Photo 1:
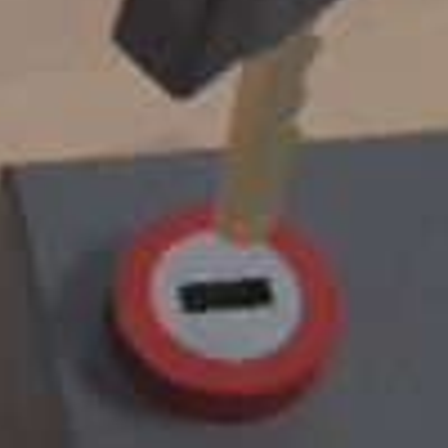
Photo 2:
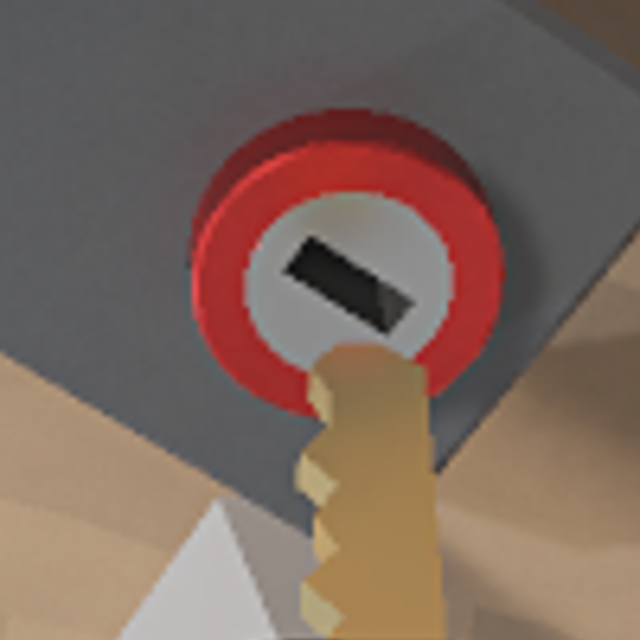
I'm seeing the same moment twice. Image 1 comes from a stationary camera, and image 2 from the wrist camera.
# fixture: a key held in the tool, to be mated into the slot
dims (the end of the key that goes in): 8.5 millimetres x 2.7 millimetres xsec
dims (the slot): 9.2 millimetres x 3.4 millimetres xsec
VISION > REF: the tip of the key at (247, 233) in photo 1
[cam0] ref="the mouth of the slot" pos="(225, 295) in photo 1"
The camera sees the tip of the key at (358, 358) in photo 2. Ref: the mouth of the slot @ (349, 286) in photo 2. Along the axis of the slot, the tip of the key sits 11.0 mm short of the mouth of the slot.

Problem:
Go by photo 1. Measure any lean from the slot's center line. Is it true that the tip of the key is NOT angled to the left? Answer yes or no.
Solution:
yes

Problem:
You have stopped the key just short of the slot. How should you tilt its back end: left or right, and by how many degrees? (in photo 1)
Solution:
Right, 4°

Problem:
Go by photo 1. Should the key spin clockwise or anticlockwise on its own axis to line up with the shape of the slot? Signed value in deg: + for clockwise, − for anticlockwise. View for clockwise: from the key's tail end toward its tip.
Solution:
34

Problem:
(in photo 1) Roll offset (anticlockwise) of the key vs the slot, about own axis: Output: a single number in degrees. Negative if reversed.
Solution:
34

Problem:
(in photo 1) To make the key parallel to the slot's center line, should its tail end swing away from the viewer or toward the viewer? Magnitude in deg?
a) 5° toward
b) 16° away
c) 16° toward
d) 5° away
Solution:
a

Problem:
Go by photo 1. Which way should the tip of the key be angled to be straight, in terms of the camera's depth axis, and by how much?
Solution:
Away from the camera, 5°

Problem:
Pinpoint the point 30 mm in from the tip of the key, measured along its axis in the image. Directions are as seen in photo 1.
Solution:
(288, 28)

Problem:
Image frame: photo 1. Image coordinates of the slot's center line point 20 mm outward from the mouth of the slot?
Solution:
(261, 182)

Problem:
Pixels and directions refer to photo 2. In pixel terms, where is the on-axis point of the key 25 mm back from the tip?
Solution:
(369, 589)

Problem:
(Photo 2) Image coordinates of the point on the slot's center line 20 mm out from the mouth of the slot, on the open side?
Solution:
(370, 425)

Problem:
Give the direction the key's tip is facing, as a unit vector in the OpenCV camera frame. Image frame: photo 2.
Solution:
[0.09, -0.59, 0.80]

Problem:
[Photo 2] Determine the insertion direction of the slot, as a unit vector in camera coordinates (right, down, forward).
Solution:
[0.06, -0.51, 0.86]

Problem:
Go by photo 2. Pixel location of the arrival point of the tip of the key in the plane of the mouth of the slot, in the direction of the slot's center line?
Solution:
(346, 284)

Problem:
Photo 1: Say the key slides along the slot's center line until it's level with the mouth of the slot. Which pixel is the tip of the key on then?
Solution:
(227, 295)

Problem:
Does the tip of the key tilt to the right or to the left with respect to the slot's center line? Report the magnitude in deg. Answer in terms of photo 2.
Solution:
Right, 3°

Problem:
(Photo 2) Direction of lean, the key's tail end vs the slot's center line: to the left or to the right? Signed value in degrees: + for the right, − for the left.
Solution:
-3
